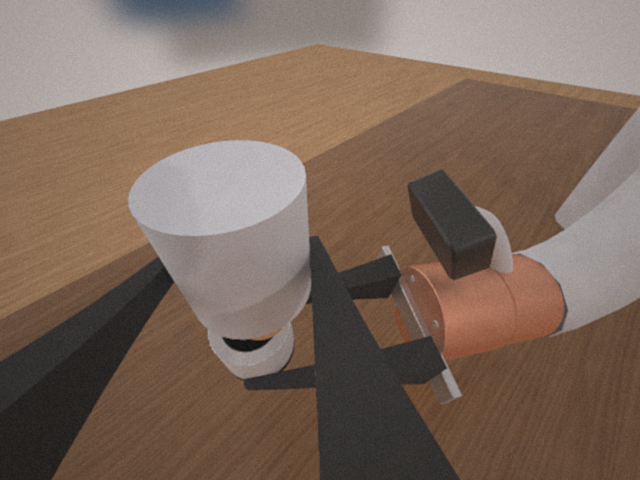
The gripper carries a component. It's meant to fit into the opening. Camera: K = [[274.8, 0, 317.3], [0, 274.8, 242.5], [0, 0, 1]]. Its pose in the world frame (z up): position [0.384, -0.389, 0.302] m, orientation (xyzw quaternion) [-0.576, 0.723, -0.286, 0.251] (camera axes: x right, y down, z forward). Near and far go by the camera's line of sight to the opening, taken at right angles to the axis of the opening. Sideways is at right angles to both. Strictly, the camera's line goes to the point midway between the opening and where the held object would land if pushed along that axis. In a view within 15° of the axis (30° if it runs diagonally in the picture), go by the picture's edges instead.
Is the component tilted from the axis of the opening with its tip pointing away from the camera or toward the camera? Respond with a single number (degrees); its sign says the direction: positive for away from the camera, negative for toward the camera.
-5
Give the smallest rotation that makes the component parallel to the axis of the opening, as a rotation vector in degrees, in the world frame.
[-1, -5, 0]
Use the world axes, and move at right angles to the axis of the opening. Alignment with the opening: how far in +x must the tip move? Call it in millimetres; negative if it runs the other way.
-0.3
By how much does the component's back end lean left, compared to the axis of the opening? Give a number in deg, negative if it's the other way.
-2
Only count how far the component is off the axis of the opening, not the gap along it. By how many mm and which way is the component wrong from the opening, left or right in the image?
7.9 mm right
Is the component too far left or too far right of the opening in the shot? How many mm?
Right, 7.9 mm
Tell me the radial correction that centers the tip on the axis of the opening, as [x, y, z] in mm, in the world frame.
[-0.3, 8.1, 0.1]
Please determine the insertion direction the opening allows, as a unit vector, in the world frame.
[0.09, 0.01, -1.00]
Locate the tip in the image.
(262, 315)
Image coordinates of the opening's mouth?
(249, 323)
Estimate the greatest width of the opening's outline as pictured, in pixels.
57 px
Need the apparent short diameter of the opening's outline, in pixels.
48 px
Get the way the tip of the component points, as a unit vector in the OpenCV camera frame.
[0.01, 0.71, 0.71]
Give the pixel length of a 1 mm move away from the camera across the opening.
1.6
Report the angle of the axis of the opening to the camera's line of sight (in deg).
27°
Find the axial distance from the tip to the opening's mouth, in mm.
5.7 mm
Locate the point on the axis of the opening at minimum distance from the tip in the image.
(247, 318)
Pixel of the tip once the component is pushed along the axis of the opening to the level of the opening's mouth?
(264, 319)
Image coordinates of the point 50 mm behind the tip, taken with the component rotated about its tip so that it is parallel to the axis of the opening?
(243, 262)
